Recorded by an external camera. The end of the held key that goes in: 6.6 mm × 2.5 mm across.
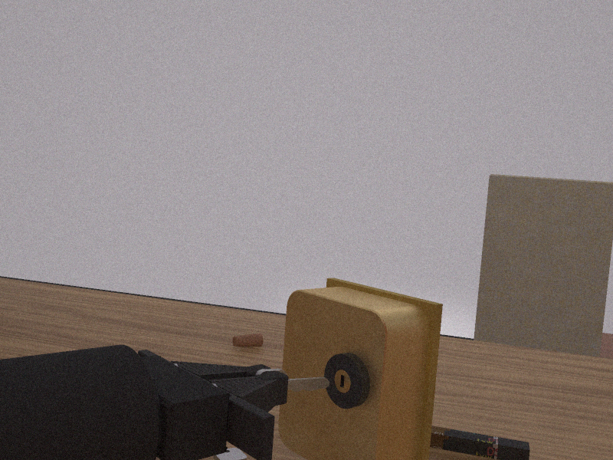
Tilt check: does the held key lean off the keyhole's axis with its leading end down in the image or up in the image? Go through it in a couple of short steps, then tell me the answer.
Leading end at (328, 383)
20 mm back along its center line: (300, 385)
If it were straight, that would be at (300, 388)
The difference has a component of 3.8 px up in the image
At about 1.93 px/mm, that's 3.8 / 1.93 = 2.0 mm
Its tail end leans asin(2.0 / 20) = 6° that way, so its leading end points down in the image
Final answer: down
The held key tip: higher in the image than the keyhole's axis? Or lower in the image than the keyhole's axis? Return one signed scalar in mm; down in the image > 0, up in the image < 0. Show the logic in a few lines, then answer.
Leading end at (328, 383), keyhole at (342, 381)
Gap along the axis ≈ 7.2 mm
Pushed straight in, it lands at (337, 381)
Its miss has a component of 1.3 px up in the image
Scale that way ≈ 1.84 px/mm
Offset = 1.3 / 1.84 = 0.7 mm
Final answer: -0.7
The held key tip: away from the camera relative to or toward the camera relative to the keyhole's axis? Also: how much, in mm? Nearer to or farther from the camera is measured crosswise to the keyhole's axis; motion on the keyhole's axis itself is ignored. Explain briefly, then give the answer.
Leading end at (328, 383), keyhole at (342, 381)
Gap along the axis ≈ 7.2 mm
Pushed straight in, it lands at (337, 381)
Its miss has a component of 4.9 px away from the camera
Scale that way ≈ 1.22 px/mm
Offset = 4.9 / 1.22 = 4.0 mm
Final answer: 4.0 mm away
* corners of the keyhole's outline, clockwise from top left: (341, 374), (344, 375), (343, 388), (340, 386)
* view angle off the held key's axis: 48°
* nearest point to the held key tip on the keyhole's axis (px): (333, 383)
